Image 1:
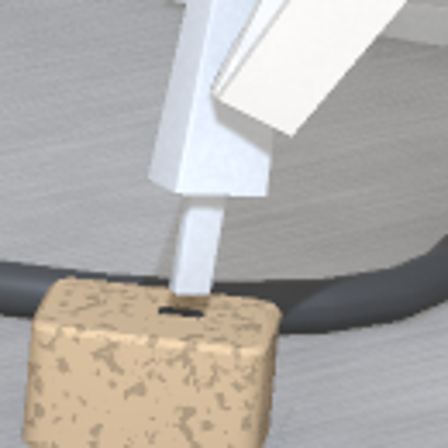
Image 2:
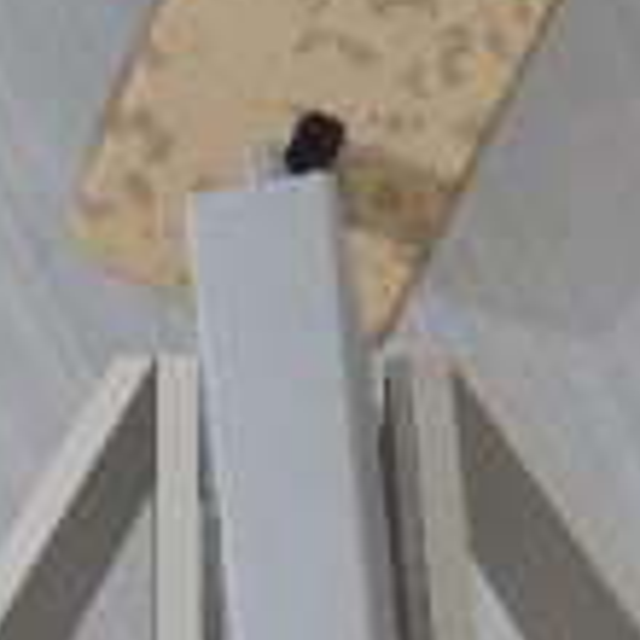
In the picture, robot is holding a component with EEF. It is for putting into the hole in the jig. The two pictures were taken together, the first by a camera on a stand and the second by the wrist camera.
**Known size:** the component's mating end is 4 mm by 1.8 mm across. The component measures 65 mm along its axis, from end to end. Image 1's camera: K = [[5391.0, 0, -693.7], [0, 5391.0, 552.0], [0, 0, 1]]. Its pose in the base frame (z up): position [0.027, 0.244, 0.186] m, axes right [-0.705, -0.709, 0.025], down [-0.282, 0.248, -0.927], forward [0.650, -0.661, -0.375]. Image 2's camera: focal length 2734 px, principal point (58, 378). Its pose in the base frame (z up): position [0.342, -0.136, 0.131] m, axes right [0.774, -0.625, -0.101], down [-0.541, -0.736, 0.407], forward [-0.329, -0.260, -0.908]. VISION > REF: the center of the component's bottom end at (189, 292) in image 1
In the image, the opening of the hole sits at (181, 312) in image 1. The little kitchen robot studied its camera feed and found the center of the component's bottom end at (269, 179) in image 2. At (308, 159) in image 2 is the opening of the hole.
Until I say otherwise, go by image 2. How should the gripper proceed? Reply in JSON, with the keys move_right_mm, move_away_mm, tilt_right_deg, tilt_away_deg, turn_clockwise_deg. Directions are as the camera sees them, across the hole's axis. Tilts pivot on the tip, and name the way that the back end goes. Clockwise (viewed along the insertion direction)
{"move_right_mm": 1.7, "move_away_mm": -0.2, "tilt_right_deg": -5, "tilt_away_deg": -6, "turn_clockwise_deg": 35}

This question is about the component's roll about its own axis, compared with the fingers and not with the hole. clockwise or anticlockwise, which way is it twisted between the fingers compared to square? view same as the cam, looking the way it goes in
anticlockwise

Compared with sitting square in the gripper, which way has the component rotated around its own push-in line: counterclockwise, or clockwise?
It has rotated counterclockwise, by 12.6 degrees.
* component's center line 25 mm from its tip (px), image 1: (232, 39)
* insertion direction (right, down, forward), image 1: [-0.03, 0.93, 0.38]
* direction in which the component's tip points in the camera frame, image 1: [-0.12, 0.95, 0.29]
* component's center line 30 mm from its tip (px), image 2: (307, 550)
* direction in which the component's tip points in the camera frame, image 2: [0.02, -0.50, 0.87]
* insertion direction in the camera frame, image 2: [0.10, -0.41, 0.91]
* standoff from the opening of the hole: 2.6 mm
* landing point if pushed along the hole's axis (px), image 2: (271, 160)
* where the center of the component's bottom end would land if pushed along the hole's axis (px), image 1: (187, 318)

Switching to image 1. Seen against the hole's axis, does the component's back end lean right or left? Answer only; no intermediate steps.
right

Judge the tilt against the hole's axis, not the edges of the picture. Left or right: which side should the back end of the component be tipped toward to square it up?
Left
